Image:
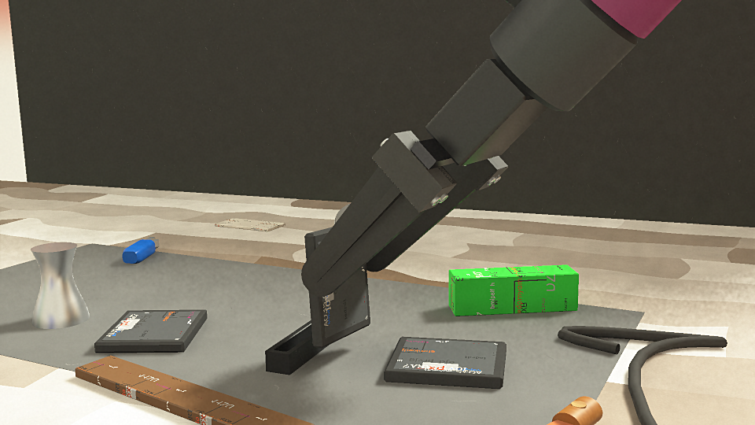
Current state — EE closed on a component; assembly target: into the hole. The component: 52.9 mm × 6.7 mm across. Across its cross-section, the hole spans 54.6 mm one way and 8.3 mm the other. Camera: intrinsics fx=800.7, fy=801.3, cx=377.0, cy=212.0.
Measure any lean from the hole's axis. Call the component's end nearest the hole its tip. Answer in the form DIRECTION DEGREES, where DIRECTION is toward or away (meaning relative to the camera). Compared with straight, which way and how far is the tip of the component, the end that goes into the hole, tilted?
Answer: toward 6
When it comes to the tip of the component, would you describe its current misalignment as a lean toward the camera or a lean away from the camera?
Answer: Toward
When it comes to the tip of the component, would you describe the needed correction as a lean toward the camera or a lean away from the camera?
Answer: Away
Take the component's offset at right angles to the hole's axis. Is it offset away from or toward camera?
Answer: Toward
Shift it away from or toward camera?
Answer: Away
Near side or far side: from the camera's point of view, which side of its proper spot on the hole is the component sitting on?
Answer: Near side
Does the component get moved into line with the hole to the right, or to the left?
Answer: left
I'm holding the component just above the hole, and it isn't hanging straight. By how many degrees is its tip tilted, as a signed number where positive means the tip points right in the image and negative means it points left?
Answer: 3°
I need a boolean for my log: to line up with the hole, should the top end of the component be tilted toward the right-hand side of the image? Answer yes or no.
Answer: yes
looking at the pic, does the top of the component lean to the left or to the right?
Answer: left
